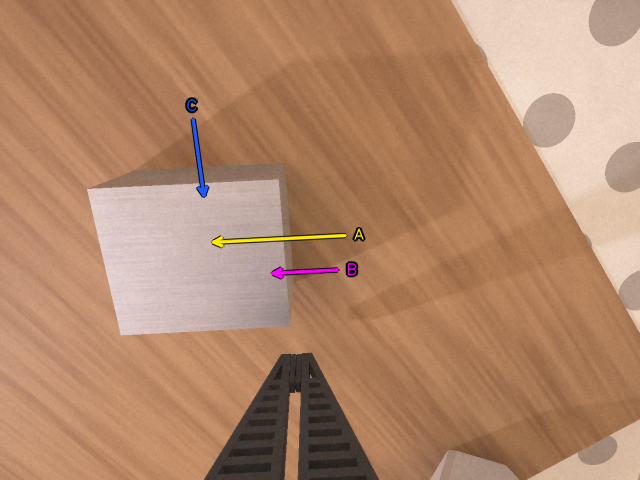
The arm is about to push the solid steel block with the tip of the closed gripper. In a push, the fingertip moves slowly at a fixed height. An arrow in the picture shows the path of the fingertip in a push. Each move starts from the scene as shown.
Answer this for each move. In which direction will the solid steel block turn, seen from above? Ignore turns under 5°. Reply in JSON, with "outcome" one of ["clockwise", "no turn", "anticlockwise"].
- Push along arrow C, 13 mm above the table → {"outcome": "no turn"}
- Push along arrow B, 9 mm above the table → {"outcome": "clockwise"}
